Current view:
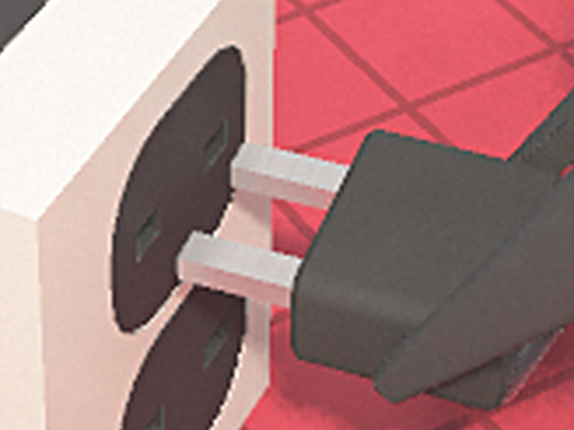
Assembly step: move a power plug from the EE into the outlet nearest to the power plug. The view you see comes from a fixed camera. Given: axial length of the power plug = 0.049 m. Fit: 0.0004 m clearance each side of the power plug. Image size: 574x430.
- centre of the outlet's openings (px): (183, 188)
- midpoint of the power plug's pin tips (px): (209, 207)
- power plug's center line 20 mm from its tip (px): (337, 240)
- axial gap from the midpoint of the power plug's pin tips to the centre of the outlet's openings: 4.5 mm
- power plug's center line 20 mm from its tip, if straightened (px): (332, 249)
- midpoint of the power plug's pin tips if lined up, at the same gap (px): (209, 197)
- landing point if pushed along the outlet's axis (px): (183, 198)

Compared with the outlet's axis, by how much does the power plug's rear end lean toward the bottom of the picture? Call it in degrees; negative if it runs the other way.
-4

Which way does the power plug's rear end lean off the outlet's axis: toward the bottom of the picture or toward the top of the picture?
up

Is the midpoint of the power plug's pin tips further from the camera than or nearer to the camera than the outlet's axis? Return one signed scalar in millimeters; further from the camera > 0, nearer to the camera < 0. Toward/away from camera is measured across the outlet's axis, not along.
1.3

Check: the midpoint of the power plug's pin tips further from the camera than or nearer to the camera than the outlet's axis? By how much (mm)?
1.3 mm further

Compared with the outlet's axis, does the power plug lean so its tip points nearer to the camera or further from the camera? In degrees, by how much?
4° nearer

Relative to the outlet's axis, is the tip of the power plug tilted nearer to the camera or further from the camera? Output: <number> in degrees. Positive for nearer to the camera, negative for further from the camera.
4
